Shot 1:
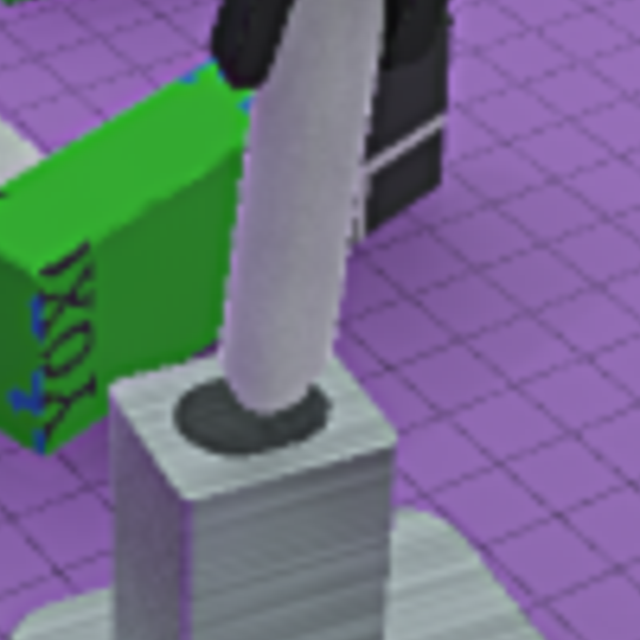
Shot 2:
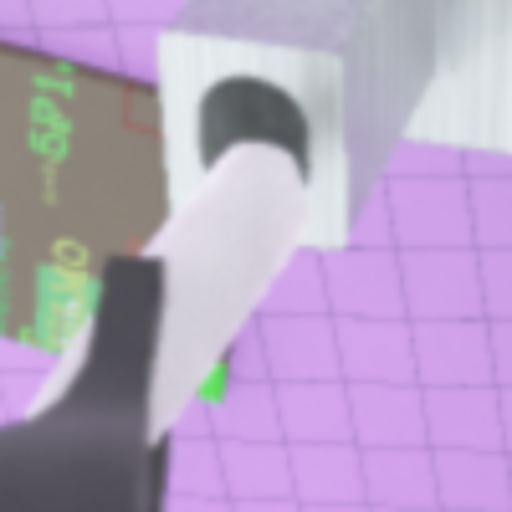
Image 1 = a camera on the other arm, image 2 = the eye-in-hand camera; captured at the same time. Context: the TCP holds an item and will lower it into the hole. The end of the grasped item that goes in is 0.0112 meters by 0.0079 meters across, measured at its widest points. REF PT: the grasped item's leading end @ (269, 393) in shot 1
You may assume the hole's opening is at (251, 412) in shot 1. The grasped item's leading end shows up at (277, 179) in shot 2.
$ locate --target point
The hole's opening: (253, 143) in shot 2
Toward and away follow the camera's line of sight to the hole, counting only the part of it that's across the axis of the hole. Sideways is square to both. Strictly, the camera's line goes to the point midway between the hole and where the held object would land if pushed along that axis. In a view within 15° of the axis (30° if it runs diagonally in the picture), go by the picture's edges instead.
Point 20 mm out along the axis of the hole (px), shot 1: (256, 237)
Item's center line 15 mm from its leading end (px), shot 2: (224, 247)
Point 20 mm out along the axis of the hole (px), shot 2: (184, 251)
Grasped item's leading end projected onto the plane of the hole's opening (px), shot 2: (294, 151)
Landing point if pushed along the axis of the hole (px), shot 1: (268, 439)
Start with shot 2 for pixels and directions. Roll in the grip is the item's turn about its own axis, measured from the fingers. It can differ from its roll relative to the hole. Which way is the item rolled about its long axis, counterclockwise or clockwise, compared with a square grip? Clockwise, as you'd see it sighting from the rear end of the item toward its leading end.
Counterclockwise
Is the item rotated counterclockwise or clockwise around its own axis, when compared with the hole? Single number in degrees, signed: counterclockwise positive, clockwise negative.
20
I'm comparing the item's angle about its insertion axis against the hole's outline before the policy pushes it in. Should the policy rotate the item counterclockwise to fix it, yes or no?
No.
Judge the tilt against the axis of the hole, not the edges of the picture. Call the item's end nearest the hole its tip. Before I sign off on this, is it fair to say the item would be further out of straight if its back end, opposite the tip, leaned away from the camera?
No
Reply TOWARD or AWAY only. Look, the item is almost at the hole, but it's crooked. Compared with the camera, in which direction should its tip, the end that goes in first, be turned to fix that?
TOWARD
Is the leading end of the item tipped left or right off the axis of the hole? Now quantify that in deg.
3 deg right
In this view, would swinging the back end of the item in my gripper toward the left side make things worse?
Yes
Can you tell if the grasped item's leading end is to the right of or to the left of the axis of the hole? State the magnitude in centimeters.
0.4 cm right
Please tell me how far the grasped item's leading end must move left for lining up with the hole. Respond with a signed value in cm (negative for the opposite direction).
0.4
